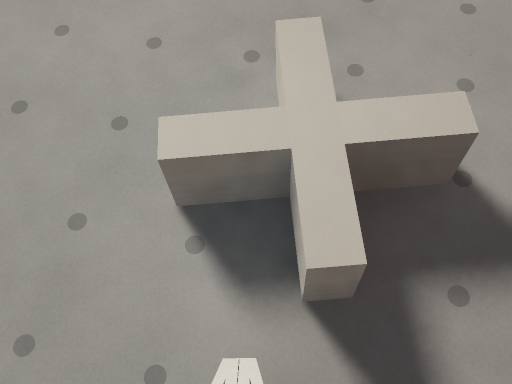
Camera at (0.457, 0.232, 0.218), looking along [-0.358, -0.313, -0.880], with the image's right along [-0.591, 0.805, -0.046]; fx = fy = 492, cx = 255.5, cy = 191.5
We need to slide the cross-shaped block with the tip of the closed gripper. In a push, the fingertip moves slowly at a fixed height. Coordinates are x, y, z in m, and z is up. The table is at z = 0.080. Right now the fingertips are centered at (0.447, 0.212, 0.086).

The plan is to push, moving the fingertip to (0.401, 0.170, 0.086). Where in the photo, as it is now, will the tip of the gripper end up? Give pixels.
(222, 160)

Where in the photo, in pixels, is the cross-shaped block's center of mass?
(311, 152)

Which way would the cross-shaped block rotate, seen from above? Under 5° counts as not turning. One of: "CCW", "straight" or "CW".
CW

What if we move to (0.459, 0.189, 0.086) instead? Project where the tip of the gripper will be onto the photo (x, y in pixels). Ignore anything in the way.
(141, 351)

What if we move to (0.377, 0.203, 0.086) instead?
(351, 159)

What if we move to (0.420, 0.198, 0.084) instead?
(258, 258)
